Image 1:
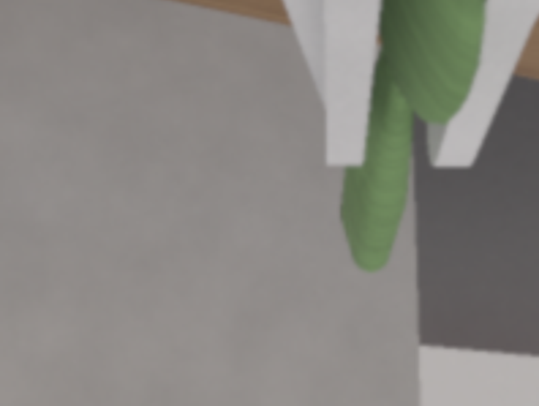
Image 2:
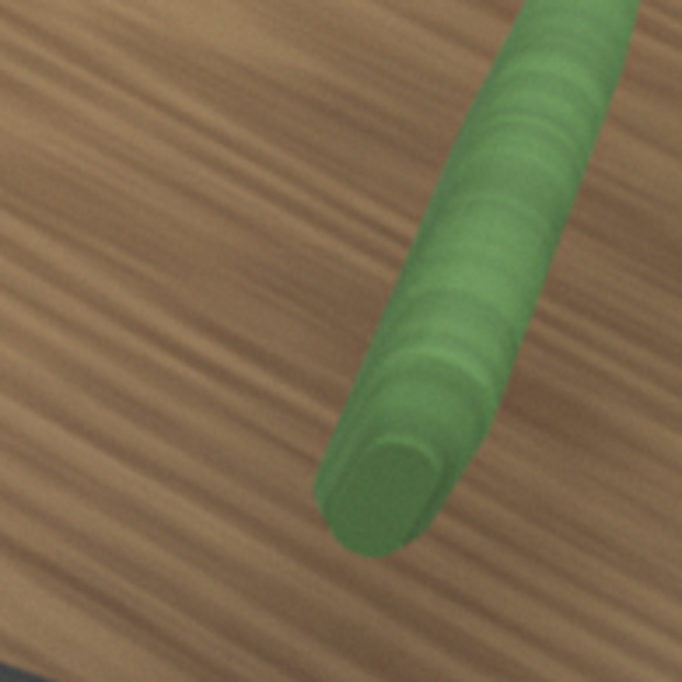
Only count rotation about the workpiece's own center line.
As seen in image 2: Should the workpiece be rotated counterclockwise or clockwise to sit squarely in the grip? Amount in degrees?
16° counterclockwise
